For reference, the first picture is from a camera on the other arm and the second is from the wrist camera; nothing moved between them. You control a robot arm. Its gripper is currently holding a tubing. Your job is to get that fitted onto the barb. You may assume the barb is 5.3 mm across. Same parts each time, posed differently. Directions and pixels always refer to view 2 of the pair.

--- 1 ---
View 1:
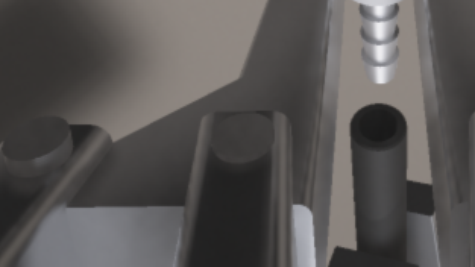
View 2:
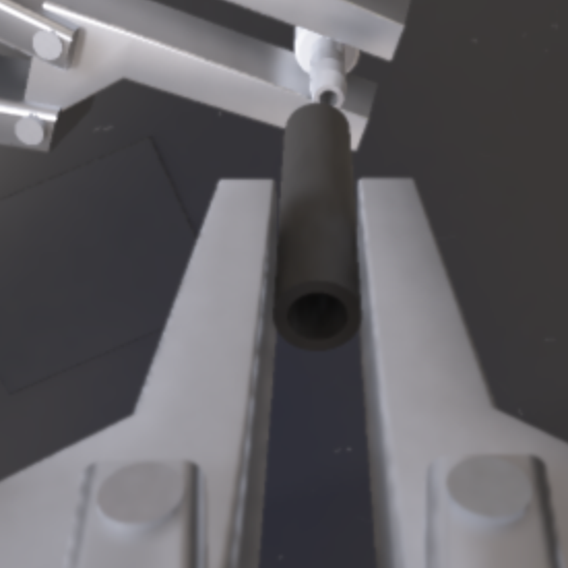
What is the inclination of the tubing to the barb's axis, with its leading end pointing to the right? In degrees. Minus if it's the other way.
0
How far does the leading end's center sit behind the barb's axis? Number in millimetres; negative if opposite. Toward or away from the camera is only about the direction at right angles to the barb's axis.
0.0

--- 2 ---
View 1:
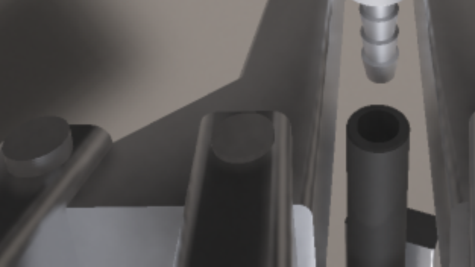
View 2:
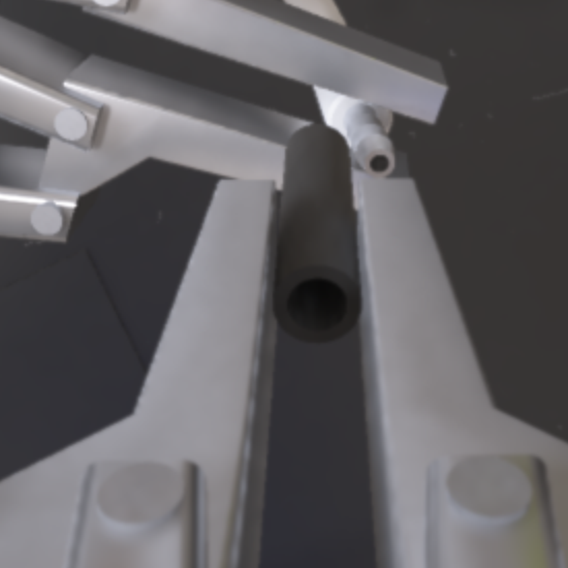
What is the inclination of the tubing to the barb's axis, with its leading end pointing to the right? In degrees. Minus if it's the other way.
+6
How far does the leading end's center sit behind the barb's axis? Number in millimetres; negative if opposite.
-4.8

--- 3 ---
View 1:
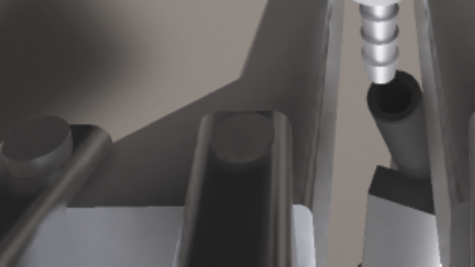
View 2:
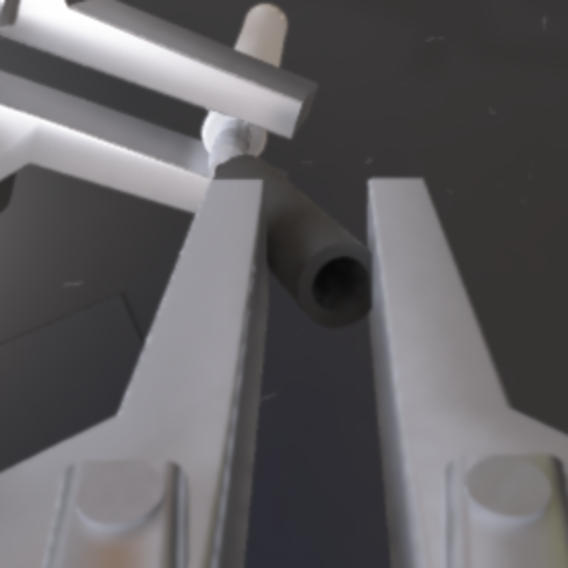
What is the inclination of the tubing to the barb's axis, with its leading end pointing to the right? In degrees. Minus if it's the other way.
-17
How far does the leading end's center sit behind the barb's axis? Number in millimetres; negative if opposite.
-1.7

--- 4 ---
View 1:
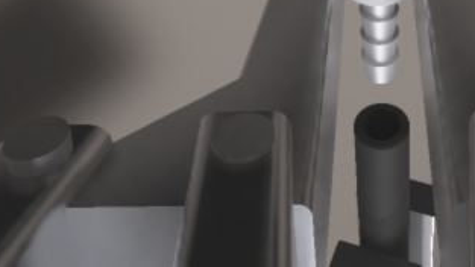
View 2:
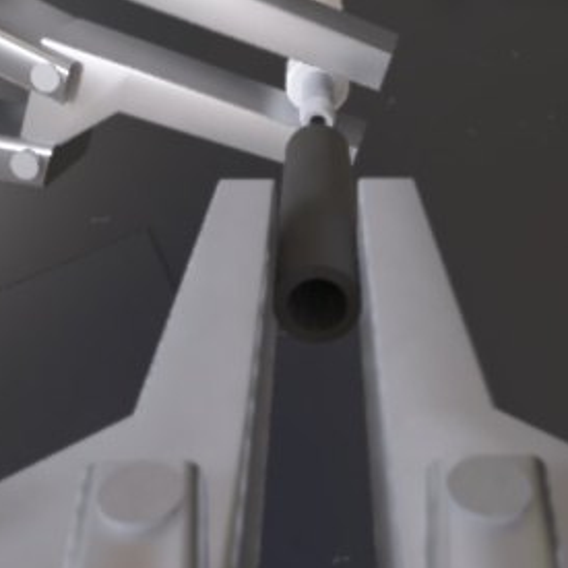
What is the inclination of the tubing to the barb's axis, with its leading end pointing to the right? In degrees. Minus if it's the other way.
0
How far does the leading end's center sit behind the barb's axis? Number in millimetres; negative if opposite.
0.0

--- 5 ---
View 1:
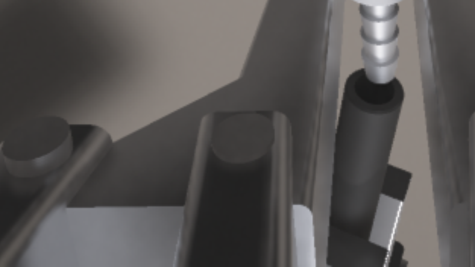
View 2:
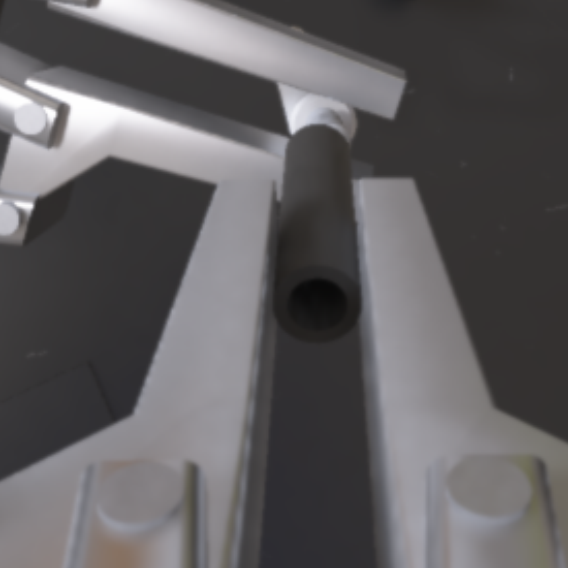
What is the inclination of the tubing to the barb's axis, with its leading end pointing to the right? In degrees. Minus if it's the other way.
+5
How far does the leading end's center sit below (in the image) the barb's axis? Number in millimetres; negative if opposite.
+0.1
